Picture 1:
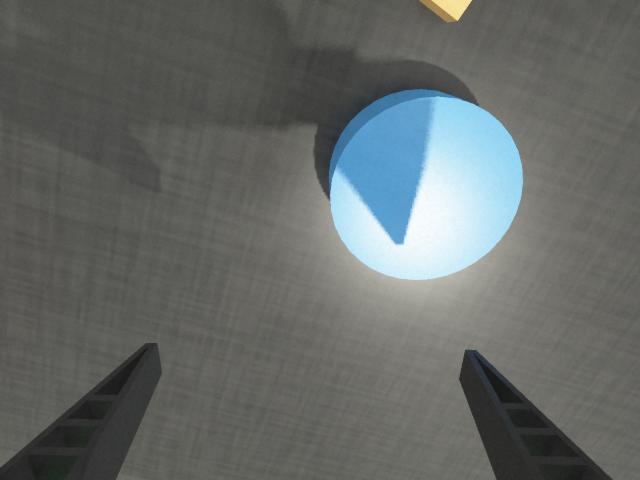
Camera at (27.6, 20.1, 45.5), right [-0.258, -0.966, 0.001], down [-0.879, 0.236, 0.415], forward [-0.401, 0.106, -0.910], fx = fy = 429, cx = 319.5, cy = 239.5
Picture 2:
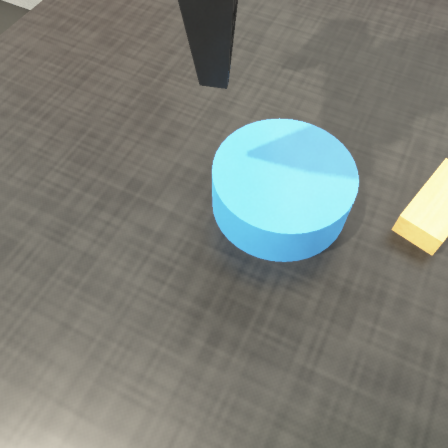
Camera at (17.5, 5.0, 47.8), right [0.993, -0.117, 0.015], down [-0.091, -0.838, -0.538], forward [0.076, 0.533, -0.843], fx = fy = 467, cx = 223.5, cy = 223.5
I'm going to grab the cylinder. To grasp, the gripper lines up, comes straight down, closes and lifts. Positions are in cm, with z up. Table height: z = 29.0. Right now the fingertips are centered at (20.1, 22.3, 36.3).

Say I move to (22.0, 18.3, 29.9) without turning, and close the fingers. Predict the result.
It's held firmly, and lifts cleanly.

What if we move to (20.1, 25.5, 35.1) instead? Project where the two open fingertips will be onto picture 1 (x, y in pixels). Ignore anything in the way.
(75, 354) and (345, 359)

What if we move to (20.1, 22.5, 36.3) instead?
(153, 359) and (455, 365)

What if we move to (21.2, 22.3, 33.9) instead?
(170, 277) and (434, 284)

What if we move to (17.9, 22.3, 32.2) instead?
(220, 330) and (436, 335)

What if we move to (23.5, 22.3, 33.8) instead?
(141, 209) and (421, 216)

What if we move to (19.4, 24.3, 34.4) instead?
(131, 348) and (385, 353)

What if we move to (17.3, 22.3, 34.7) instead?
(210, 389) and (457, 394)

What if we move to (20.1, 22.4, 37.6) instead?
(137, 394) and (473, 401)
